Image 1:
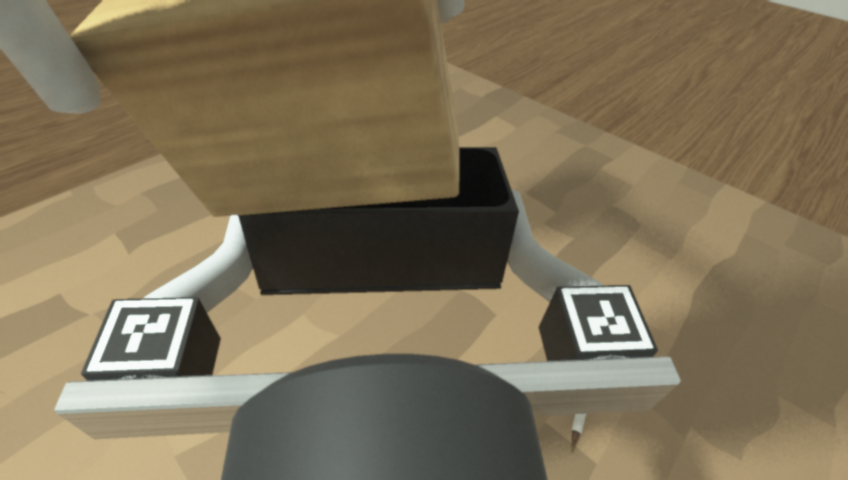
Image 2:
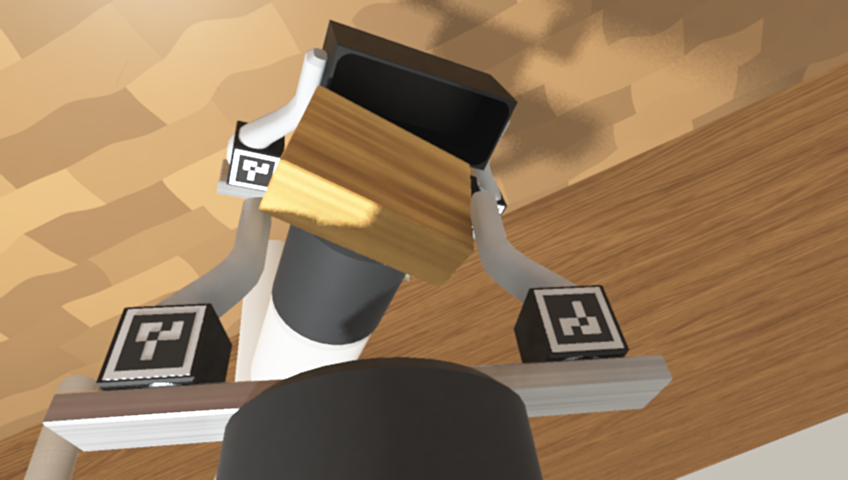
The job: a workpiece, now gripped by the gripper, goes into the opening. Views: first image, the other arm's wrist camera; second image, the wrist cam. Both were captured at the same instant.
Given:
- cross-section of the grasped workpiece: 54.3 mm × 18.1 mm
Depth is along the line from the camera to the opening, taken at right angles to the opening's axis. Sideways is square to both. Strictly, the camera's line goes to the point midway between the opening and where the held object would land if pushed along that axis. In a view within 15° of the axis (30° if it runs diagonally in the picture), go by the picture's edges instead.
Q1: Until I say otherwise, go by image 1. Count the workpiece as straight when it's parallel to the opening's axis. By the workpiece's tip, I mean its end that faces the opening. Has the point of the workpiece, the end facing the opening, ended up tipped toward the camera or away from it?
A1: Away from it

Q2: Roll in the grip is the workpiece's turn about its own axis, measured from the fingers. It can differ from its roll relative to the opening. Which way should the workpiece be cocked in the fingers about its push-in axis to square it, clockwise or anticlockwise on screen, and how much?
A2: anticlockwise, 27.2°

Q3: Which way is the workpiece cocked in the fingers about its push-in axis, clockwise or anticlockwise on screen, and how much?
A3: clockwise, 27.2°

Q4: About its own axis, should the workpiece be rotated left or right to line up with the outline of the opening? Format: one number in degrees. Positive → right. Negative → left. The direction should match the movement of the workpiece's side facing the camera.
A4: 7.9

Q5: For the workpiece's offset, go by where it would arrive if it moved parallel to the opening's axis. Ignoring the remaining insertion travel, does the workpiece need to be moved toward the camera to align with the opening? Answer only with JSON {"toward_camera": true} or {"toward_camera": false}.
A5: {"toward_camera": false}

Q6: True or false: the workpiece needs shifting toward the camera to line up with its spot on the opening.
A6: False

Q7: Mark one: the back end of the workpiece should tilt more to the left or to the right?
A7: right
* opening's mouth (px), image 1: x=381, y=176
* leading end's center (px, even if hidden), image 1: x=336, y=177
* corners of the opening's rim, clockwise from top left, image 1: x=263, y=148, x=493, y=148, x=513, y=206, x=243, y=209
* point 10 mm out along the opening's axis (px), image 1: x=380, y=141
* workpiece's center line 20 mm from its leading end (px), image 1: x=301, y=102
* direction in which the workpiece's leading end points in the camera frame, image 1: [0.18, 0.60, 0.78]
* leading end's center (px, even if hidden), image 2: x=385, y=147
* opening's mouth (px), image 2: x=420, y=115
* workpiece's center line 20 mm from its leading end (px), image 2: x=378, y=183
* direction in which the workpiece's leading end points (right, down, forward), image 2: [0.04, -0.67, 0.74]
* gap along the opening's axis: 7.3 mm
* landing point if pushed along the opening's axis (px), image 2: x=382, y=137
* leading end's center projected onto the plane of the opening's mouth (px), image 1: x=338, y=203
